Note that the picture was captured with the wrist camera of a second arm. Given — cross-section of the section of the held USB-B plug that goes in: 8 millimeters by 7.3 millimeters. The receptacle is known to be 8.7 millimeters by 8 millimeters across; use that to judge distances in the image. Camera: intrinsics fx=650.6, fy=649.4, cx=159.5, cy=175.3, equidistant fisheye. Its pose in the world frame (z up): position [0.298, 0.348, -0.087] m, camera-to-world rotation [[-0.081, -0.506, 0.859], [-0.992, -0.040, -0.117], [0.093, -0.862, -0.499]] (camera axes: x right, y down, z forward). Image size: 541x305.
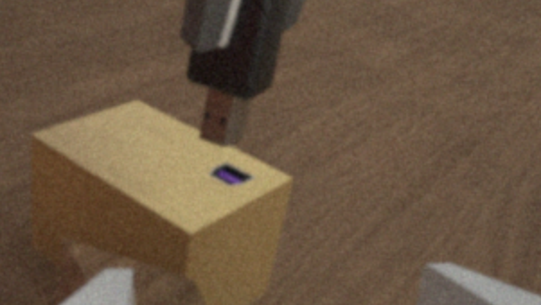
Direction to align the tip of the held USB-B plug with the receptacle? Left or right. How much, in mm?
Right, 3.9 mm
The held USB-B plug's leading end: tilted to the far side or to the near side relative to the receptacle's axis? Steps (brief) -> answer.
If it were straight, the held USB-B plug would be seen about 64° from end-on
It's seen about 67° from end-on
Its top leans 67 - 64 = 3° to the far side, so its leading end points to the near side
So: Near side
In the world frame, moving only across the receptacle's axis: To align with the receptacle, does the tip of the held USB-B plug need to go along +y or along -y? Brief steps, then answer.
Move right ≈ 3.9 mm, along [-0.24, -0.97, 0.00]
Move to the far side ≈ 18.8 mm, along [0.97, -0.24, 0.00]
y: 3.9 × -0.97 + 18.8 × -0.24 = -8.3 mm
So: -y
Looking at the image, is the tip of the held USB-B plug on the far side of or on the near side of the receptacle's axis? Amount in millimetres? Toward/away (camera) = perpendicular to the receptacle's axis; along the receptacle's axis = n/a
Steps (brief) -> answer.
Leading end at (218, 138), receptacle at (230, 175)
Gap along the axis ≈ 18.4 mm
Pushed straight in, it lands at (206, 213)
Its miss has a component of 41.4 px to the near side
Scale that way ≈ 2.2 px/mm
Offset = 41.4 / 2.2 = 18.8 mm
So: Near side, 18.8 mm
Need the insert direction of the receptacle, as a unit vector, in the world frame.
[0.00, 0.00, -1.00]
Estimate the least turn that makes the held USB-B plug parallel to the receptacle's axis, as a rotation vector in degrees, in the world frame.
[-3, -2, 0]
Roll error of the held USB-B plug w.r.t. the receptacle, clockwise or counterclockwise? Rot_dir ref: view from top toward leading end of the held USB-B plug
Counterclockwise
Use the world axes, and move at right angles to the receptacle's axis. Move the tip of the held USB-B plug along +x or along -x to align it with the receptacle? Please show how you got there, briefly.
Move right ≈ 3.9 mm, along [-0.24, -0.97, 0.00]
Move to the far side ≈ 18.8 mm, along [0.97, -0.24, 0.00]
x: 3.9 × -0.24 + 18.8 × 0.97 = 17.3 mm
So: +x
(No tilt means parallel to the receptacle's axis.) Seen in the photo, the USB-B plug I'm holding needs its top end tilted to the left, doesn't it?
Yes
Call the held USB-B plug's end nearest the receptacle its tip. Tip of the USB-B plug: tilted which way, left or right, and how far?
2° to the left
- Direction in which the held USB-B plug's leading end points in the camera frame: [-0.14, 0.88, 0.46]
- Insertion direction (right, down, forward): [-0.09, 0.86, 0.50]
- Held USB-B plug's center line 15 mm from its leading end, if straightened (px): (228, 71)
